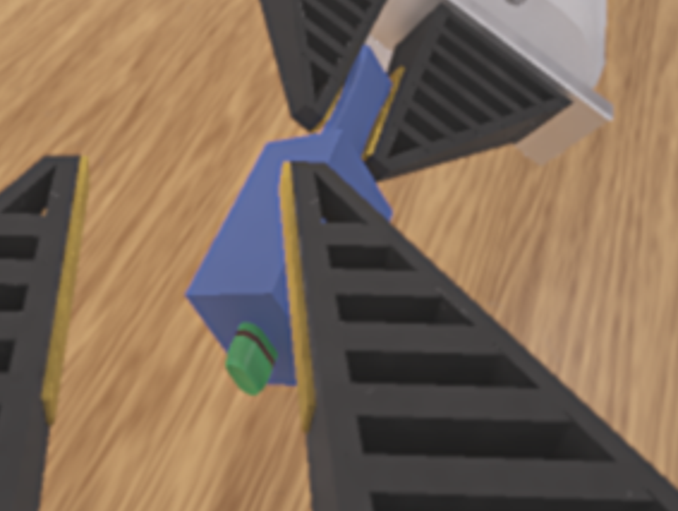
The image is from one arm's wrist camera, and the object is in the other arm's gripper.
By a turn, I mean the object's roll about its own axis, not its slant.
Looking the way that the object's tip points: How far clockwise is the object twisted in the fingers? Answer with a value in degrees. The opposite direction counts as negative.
-27
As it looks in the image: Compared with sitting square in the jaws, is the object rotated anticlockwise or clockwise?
Clockwise
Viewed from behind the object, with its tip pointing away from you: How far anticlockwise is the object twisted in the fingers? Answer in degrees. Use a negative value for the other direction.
+27
